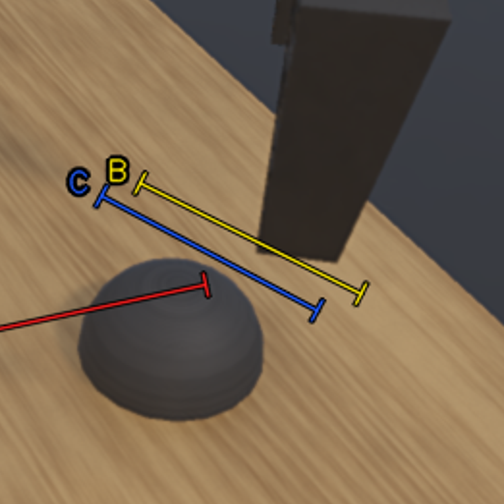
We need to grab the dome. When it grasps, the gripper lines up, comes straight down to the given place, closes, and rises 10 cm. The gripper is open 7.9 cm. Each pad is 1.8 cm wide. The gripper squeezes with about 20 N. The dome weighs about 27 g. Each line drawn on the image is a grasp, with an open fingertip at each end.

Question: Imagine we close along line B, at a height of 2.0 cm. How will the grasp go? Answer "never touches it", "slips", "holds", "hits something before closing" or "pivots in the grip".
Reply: never touches it
